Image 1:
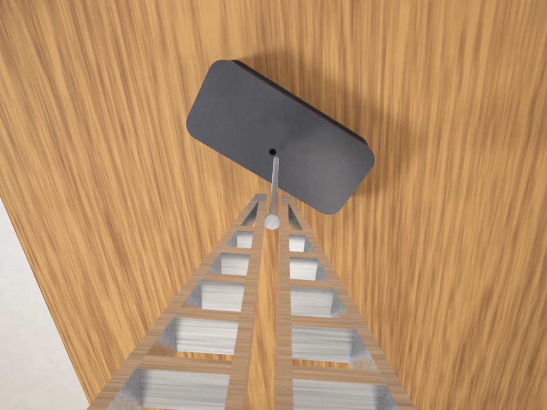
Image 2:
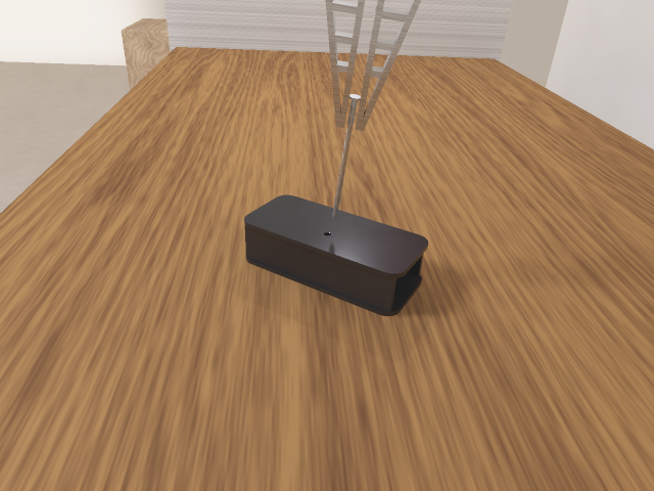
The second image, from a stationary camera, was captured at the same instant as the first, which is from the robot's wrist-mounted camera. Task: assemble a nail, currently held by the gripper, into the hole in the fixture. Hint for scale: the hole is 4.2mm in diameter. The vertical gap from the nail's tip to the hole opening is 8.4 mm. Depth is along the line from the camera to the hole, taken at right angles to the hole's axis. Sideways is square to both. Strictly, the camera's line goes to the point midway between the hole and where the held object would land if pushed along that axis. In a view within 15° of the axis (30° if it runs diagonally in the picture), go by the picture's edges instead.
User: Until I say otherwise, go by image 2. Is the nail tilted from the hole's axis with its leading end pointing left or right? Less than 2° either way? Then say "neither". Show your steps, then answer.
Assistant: Leading end at x=333, y=221
50 mm back along its center line: x=347, y=143
If it were straight, that would be at x=338, y=140
The difference has a component of 8.4 px right
At about 1.86 px/mm, that's 8.4 / 1.86 = 4.5 mm
Its rear end leans asin(4.5 / 50) = 5° that way, so its leading end points left
Answer: left

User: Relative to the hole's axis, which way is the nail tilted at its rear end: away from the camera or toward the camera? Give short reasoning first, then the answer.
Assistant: Leading end at x=333, y=221
50 mm back along its center line: x=347, y=143
If it were straight, that would be at x=338, y=140
The difference has a component of 1.9 px toward the camera
At about 0.63 px/mm, that's 1.9 / 0.63 = 3.0 mm
Its rear end leans asin(3.0 / 50) = 3° that way, so its leading end points away from the camera
Answer: toward

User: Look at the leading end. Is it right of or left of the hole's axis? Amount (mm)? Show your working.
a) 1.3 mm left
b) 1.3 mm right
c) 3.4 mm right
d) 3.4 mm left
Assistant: Leading end at x=333, y=221, hole at x=327, y=233
Gap along the axis ≈ 8.4 mm
Pushed straight in, it lands at x=333, y=234
Its miss has a component of 5.6 px right
Scale that way ≈ 1.66 px/mm
Offset = 5.6 / 1.66 = 3.4 mm
Answer: c
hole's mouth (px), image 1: x=272, y=152
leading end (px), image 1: x=276, y=156
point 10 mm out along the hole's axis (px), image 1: x=270, y=156
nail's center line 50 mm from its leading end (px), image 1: x=274, y=193
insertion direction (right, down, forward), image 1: [0.12, -0.40, 0.91]
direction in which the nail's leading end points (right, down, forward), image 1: [0.03, -0.46, 0.89]
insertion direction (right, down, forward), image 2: [-0.05, 0.86, 0.51]
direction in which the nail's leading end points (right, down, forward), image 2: [-0.13, 0.81, 0.56]
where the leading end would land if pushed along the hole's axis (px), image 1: x=278, y=152
